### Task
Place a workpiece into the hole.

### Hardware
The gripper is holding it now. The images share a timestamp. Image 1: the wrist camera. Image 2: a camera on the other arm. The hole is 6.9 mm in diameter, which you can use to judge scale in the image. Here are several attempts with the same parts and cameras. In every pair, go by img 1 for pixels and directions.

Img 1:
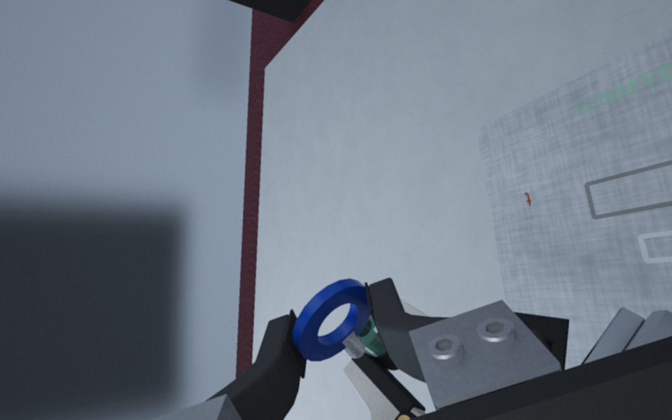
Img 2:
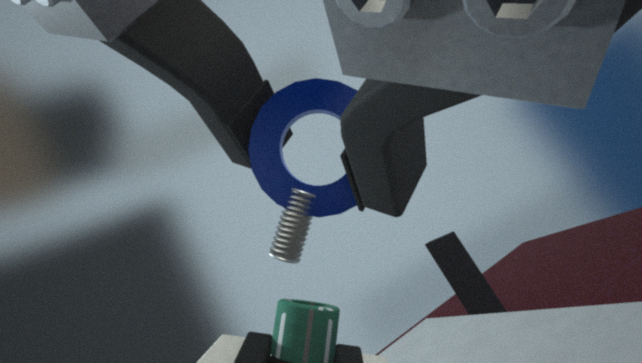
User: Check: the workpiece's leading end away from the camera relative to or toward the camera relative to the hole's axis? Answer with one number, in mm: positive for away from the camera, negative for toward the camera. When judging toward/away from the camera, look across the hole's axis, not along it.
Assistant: -9.8
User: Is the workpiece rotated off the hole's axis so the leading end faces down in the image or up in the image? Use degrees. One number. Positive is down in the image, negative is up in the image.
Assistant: 8
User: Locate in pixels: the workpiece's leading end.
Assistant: (356, 349)

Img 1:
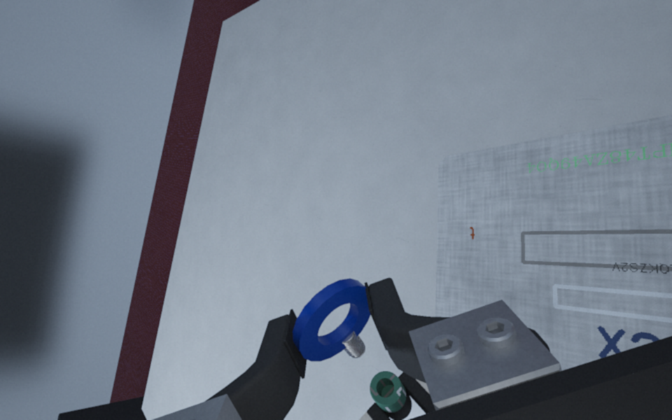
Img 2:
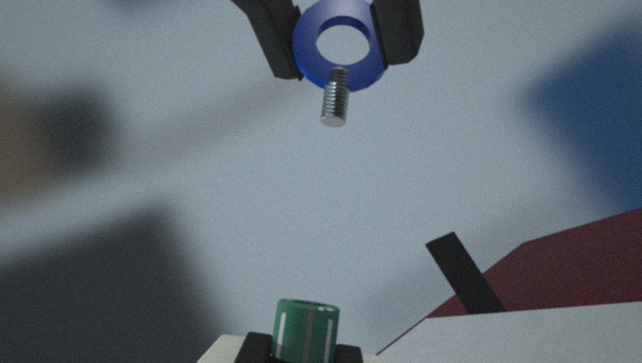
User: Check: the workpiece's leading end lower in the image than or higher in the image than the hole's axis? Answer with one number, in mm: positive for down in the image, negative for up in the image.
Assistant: 0.0
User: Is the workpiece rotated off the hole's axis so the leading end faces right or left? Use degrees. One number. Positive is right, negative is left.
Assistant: 0
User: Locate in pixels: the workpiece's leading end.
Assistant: (356, 349)
